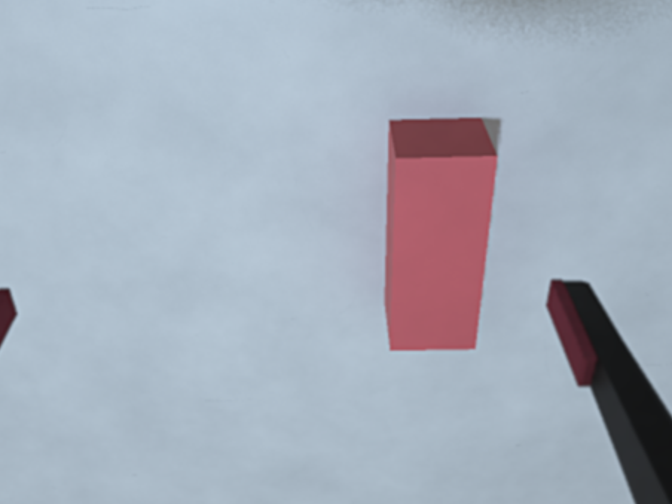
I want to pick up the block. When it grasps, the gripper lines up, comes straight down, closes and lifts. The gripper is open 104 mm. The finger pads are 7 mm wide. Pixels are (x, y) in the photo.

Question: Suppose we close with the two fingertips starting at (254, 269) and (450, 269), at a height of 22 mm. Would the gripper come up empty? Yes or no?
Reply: Yes
